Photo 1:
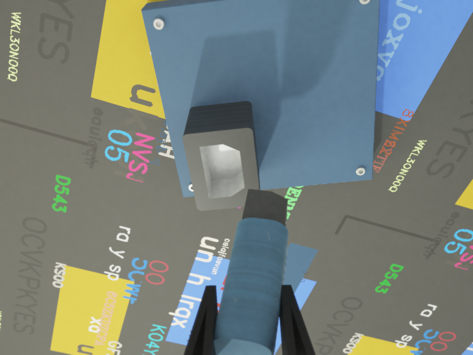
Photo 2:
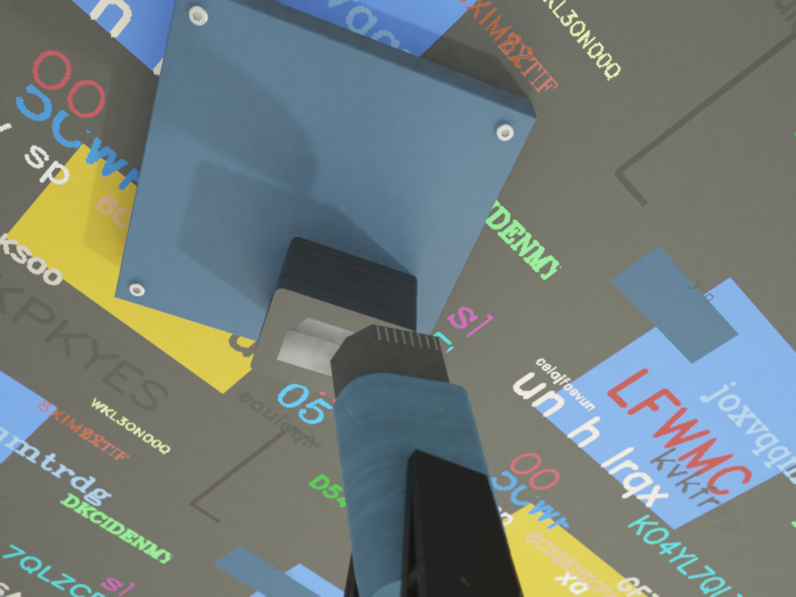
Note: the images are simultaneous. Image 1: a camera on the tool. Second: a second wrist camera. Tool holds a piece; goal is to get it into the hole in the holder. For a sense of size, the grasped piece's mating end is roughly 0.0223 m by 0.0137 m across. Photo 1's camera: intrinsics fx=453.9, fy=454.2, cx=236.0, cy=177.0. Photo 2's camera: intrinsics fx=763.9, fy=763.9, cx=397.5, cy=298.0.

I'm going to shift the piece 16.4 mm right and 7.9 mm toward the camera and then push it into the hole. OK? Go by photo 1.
No. That move goes the wrong way. Tilt the piece's rear end 10° right and 18° toward the camera, pivoting on its tip. Roll it 6° counterclockwise, as seen from its rear end. Shift the piece 16.4 mm left and 7.9 mm toward the camera. Then guide it straight in.

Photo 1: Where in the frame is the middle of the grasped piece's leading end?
(268, 209)

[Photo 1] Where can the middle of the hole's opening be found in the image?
(223, 171)

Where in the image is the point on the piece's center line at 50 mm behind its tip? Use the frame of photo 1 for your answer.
(244, 348)

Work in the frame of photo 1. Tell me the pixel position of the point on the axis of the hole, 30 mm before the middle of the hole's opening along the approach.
(219, 220)

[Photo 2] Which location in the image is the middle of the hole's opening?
(332, 351)

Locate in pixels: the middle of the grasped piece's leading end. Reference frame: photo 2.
(390, 349)

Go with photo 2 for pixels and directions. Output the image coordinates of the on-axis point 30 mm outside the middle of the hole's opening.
(317, 440)

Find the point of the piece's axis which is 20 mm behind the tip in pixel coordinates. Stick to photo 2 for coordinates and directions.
(407, 430)

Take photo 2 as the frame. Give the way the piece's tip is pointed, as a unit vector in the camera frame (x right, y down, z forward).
[-0.17, -0.76, 0.63]

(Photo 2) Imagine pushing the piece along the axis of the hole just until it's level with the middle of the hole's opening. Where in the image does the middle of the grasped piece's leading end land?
(393, 313)

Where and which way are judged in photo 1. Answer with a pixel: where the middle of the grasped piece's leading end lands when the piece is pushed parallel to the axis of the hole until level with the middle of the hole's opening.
(266, 189)
